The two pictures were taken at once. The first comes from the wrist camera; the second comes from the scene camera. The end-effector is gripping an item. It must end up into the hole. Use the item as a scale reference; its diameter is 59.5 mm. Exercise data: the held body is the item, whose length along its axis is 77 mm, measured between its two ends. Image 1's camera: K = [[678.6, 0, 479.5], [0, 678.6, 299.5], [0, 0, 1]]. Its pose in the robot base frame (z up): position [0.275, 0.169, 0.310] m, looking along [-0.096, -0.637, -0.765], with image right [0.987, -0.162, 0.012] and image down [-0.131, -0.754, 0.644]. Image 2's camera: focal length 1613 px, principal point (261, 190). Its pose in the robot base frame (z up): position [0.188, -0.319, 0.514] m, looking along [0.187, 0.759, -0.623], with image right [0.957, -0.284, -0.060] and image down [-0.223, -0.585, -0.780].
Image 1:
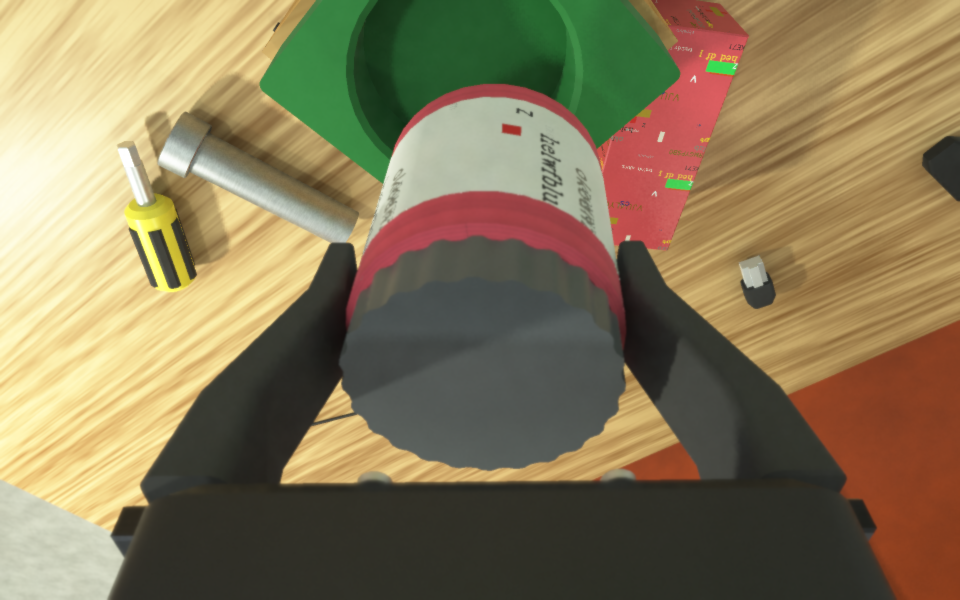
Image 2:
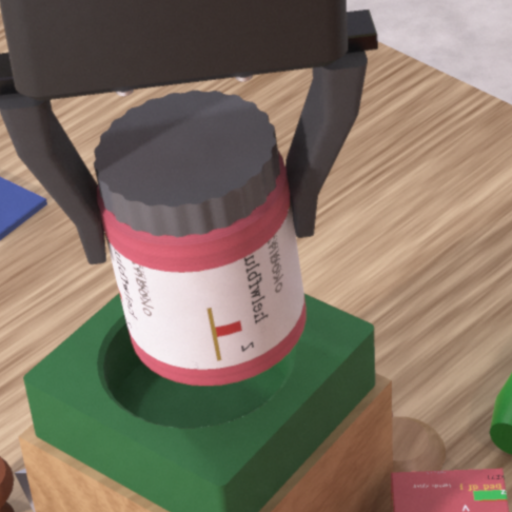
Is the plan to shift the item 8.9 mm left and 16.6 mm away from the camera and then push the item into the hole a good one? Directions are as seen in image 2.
Not yet. Swing the item's tail end 4° right, pivoting on its leading end. Then make that move, and slide it straight in.
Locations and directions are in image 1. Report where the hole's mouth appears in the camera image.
(464, 83)
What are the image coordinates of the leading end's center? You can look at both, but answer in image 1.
(495, 181)
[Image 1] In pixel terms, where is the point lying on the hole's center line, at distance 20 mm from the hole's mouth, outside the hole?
(464, 112)
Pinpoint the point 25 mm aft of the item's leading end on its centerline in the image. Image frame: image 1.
(491, 232)
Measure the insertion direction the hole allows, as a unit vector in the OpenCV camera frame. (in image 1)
[-0.01, -0.64, 0.77]
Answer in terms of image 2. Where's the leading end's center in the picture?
(219, 324)
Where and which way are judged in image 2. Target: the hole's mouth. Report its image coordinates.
(196, 354)
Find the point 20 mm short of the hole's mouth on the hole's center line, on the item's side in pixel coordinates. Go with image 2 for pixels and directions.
(191, 313)
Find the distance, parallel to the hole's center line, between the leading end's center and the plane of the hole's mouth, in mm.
29.0 mm
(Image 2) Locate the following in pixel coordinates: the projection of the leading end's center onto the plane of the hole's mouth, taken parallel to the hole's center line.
(225, 384)
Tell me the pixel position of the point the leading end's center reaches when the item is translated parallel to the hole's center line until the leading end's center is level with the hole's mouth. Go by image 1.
(492, 134)
